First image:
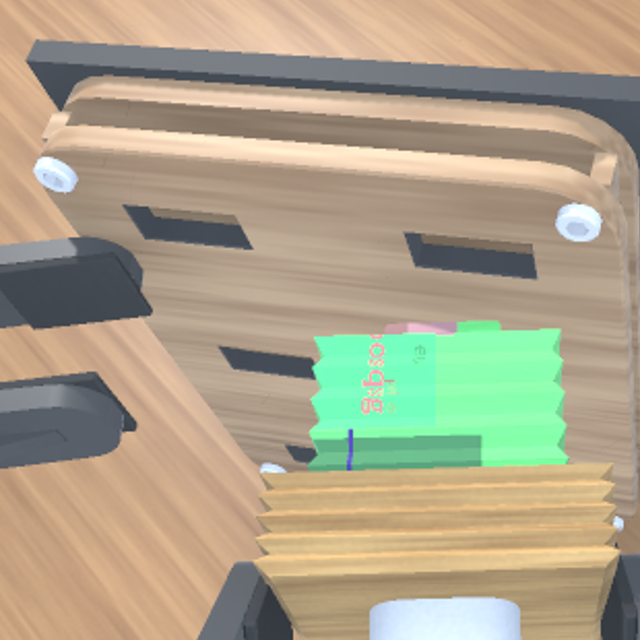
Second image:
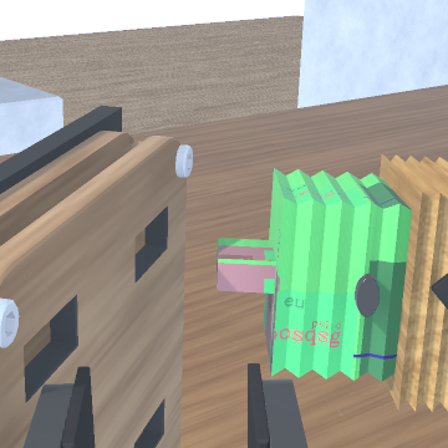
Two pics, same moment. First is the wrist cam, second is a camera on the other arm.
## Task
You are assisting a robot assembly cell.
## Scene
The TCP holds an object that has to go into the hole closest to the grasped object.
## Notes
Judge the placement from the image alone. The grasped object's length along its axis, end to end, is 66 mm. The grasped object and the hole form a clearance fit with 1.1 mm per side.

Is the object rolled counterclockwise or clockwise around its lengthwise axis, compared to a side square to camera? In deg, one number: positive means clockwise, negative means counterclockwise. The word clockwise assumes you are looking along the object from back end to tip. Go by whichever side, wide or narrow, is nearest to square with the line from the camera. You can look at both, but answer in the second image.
-14

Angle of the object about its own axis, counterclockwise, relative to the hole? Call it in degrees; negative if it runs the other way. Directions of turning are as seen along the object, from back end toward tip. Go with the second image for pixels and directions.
-7

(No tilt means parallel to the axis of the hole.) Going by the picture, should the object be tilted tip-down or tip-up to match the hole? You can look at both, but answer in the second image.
tip-up

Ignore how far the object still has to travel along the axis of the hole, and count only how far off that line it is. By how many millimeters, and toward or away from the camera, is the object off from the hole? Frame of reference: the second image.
0.7 mm toward the camera.

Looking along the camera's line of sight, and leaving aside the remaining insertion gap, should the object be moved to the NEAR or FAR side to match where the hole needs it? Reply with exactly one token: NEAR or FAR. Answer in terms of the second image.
FAR

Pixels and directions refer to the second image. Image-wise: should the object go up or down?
Up

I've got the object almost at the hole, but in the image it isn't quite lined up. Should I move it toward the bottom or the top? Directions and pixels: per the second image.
top

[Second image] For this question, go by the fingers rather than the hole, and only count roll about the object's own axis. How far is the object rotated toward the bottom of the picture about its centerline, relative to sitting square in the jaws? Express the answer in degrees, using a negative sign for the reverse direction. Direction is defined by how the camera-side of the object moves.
1

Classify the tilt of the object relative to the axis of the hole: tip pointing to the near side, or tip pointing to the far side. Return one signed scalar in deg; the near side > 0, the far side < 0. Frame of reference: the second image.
14

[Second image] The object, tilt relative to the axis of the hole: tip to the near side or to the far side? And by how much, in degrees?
Near side, 14 degrees
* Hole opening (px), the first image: (471, 256)
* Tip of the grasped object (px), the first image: (443, 332)
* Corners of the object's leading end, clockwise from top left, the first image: (388, 323), (497, 320), (498, 340), (391, 344)
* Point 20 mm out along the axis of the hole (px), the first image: (438, 372)
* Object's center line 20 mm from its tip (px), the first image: (444, 457)
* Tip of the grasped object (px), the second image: (217, 263)
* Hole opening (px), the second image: (152, 243)
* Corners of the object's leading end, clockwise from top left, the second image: (218, 238), (218, 258), (216, 289), (216, 267)
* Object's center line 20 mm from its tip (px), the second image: (331, 269)
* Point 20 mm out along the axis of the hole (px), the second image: (262, 256)
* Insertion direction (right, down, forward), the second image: [-0.97, -0.13, 0.21]
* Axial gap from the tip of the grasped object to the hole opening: 12.4 mm
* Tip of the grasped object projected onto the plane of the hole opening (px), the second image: (149, 254)
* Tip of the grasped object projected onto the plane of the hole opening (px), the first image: (463, 262)

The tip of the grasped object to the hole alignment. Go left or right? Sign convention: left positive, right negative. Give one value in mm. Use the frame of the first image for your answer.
-0.8
